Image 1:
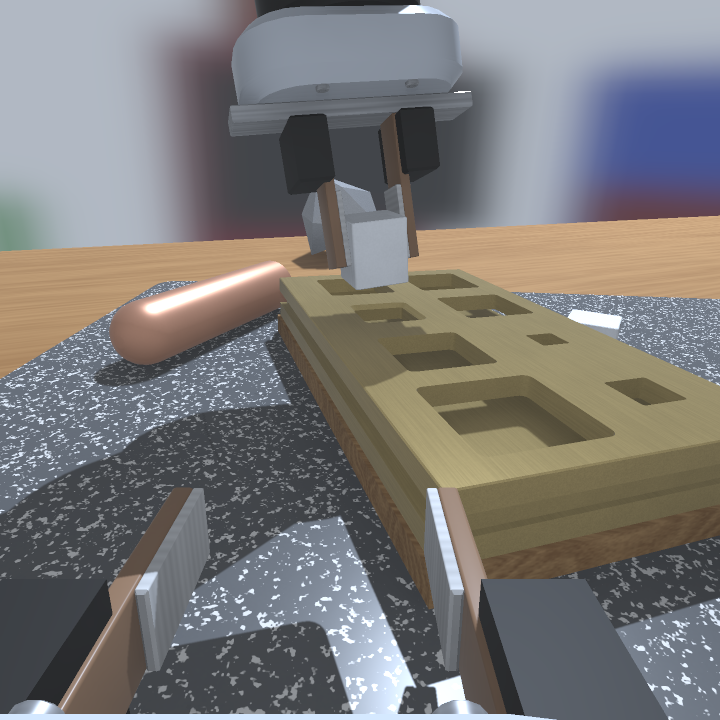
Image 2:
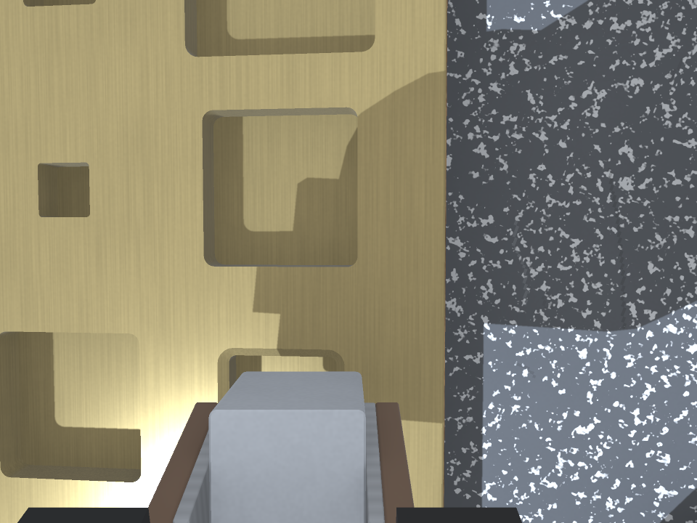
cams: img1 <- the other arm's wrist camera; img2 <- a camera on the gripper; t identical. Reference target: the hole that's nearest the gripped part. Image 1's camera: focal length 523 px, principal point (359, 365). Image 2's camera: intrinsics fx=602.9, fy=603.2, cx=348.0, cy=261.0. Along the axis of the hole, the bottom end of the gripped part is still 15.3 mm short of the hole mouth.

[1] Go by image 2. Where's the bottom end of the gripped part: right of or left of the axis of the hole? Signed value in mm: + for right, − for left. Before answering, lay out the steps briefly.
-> Leading end at (301, 431), hole at (280, 412)
Gap along the axis ≈ 15.3 mm
Pushed straight in, it lands at (313, 408)
Its miss has a component of 33.3 px right
Scale that way ≈ 4.56 px/mm
Offset = 33.3 / 4.56 = 7.3 mm
So: 7.3
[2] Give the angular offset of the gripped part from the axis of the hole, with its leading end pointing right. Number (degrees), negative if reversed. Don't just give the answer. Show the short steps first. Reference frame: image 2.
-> Leading end at (301, 431)
20 mm back along its center line: (291, 471)
If it were straight, that would be at (279, 472)
The difference has a component of 12.3 px right
At about 6.26 px/mm, that's 12.3 / 6.26 = 2.0 mm
Its tail end leans asin(2.0 / 20) = 6° that way, so its leading end points left
So: -6
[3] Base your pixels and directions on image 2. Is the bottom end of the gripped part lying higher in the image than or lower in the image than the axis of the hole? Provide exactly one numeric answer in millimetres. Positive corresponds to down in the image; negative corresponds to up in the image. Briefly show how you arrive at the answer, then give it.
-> Leading end at (301, 431), hole at (280, 412)
Gap along the axis ≈ 15.3 mm
Pushed straight in, it lands at (313, 408)
Its miss has a component of 5.5 px up in the image
Scale that way ≈ 4.56 px/mm
Offset = 5.5 / 4.56 = 1.2 mm
So: -1.2
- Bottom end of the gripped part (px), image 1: (373, 279)
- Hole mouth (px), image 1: (387, 312)
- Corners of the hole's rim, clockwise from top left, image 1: (353, 306), (402, 303), (423, 318), (370, 322)
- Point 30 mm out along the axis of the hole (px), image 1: (390, 243)
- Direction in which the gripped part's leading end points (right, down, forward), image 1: [0.06, 0.90, 0.42]
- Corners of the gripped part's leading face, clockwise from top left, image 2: (240, 371), (361, 371), (361, 491), (241, 491)
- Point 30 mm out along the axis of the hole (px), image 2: (243, 465)
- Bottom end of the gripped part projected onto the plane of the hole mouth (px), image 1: (372, 314)
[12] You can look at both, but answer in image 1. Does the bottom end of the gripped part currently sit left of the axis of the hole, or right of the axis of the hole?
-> Left
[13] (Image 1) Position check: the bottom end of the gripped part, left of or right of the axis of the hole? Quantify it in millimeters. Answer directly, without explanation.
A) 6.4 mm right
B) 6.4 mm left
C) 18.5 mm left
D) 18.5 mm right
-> B
